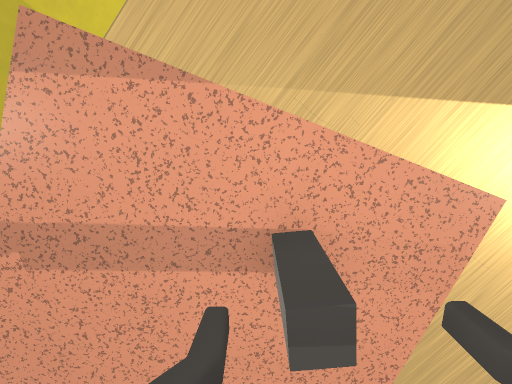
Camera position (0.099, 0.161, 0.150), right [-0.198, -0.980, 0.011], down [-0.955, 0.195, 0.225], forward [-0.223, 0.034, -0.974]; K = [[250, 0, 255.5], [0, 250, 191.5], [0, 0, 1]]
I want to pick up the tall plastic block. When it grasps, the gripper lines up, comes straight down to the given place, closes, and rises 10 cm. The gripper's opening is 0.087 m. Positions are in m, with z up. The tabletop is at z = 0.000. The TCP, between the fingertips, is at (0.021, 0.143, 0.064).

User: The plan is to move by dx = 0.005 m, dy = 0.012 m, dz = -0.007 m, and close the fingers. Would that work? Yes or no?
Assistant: Yes

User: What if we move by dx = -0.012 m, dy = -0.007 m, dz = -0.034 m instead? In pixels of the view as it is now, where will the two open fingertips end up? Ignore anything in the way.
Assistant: (252, 290) and (411, 286)

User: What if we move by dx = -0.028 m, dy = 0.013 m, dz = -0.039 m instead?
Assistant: (224, 315) and (372, 312)

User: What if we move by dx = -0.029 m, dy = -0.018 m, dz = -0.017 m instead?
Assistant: (280, 336) and (455, 332)

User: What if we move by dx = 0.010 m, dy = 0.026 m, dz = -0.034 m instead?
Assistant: (183, 266) and (346, 262)
